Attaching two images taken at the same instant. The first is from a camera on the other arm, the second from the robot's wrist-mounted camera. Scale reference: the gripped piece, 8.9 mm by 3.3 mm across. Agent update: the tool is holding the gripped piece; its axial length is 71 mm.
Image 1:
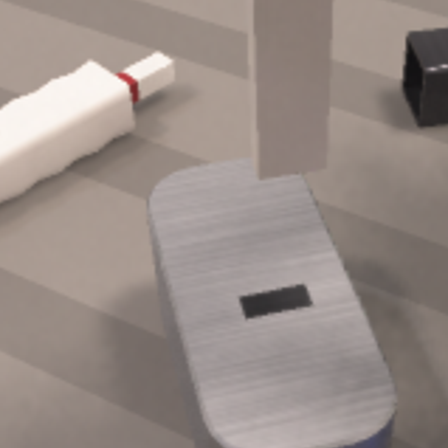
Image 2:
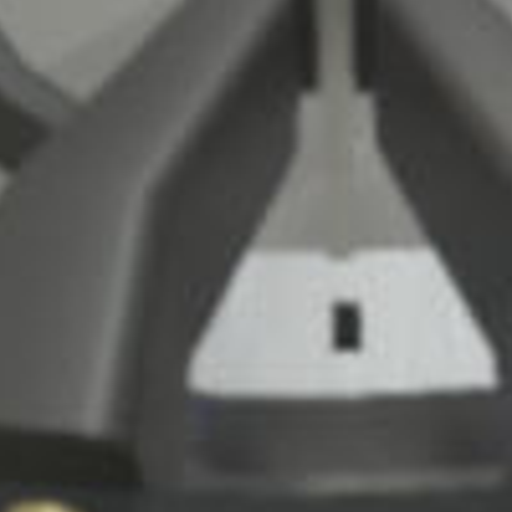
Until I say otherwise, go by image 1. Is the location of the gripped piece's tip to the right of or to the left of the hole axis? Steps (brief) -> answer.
Tip at (289, 169), hole at (275, 301)
Gap along the axis ≈ 24.8 mm
Pushed straight in, it lands at (289, 302)
Its miss has a component of 13.6 px to the right
Scale that way ≈ 6.87 px/mm
Offset = 13.6 / 6.87 = 2.0 mm
Answer: Right
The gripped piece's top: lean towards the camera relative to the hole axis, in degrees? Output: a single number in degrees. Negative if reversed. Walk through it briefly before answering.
Tip at (289, 169)
20 mm back along its center line: (289, 30)
If it were straight, that would be at (289, 30)
The difference has a component of 0.0 px further from the camera
At about 4.98 px/mm, that's 0.0 / 4.98 = 0.0 mm
Its top leans asin(0.0 / 20) = 0° that way
Answer: 0
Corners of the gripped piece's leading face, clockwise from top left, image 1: (258, 170), (316, 159), (320, 169), (262, 180)
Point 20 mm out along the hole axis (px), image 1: (274, 196)
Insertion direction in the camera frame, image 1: [0.01, 0.65, 0.76]
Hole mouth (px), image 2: (346, 326)
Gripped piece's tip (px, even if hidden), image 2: (339, 237)
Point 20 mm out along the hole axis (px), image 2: (345, 247)
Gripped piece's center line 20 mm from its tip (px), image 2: (337, 138)
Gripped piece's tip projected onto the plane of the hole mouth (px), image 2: (341, 336)
